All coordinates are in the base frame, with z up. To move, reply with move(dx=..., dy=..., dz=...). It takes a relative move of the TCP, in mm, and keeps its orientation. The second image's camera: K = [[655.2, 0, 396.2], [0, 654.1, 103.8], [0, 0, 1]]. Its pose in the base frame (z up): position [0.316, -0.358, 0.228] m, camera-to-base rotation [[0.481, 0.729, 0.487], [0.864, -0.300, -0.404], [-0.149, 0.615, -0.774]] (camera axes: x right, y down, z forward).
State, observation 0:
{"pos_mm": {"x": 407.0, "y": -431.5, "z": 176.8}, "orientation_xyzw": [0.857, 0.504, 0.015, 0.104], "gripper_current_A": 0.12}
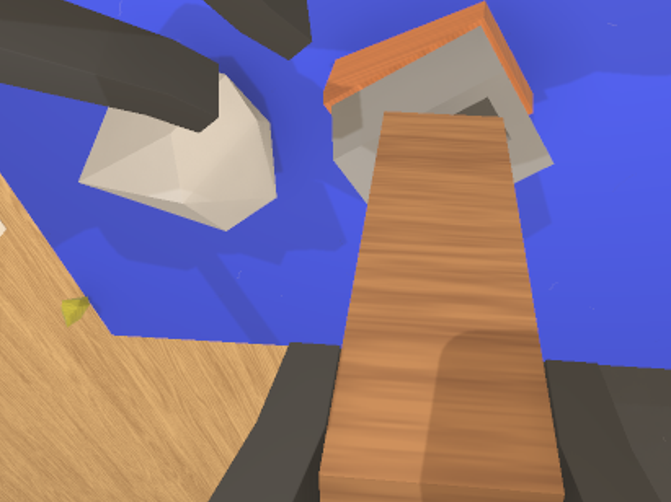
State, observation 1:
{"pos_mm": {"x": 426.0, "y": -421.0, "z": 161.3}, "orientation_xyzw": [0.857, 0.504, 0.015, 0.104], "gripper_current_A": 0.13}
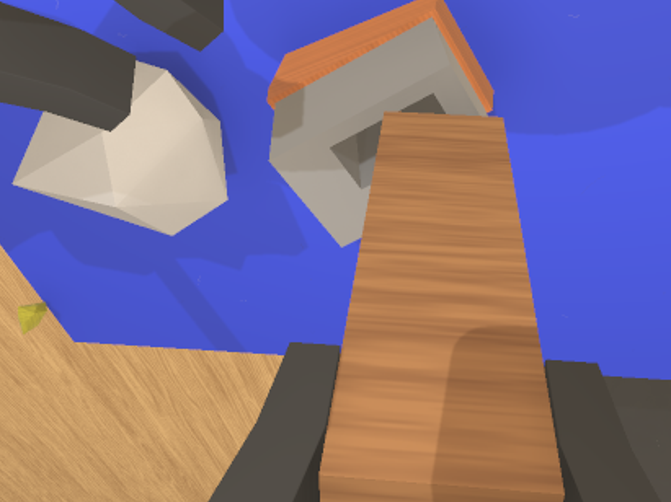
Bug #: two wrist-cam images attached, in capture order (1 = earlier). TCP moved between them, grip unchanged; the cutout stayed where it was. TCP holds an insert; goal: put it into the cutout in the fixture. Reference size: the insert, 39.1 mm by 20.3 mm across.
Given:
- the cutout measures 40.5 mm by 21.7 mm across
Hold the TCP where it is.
move(dx=0.0, dy=0.0, dz=0.0)
